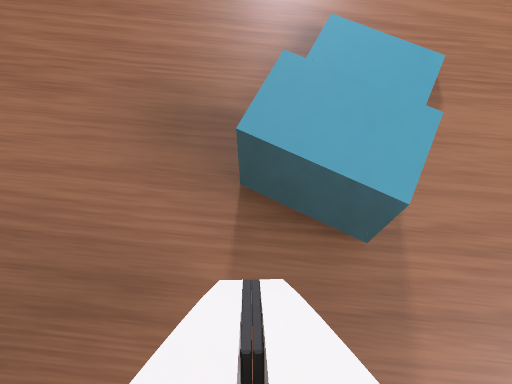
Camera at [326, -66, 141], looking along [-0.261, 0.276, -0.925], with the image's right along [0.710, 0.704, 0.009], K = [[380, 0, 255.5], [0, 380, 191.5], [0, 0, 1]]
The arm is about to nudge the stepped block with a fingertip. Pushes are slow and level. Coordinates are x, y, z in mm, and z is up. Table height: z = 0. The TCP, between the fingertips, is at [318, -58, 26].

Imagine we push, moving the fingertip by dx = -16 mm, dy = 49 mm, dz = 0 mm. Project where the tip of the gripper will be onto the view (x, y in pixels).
[320, 163]

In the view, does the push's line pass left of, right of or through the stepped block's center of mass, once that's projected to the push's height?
Through it

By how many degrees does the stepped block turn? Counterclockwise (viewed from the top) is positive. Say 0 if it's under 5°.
0

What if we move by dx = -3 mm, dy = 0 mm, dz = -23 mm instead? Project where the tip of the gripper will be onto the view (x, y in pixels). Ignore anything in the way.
[246, 307]

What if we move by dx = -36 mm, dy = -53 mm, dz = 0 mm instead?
[23, 353]

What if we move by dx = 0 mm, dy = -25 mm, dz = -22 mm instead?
[198, 368]

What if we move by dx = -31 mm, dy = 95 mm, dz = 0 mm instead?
[370, 63]

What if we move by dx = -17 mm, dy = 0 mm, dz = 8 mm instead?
[208, 259]
